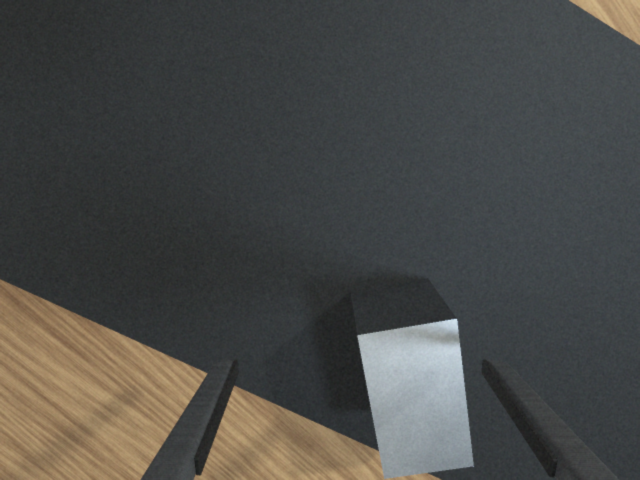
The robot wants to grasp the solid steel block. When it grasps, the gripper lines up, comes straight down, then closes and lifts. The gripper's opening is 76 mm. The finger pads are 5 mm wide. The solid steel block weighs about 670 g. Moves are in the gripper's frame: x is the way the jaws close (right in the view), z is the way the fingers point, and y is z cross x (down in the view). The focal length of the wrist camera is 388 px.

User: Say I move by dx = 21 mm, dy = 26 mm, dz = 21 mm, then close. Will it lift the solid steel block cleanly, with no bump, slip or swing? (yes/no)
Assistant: yes

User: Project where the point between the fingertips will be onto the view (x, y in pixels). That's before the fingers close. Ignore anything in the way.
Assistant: (407, 394)

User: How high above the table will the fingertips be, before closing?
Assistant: 33 mm
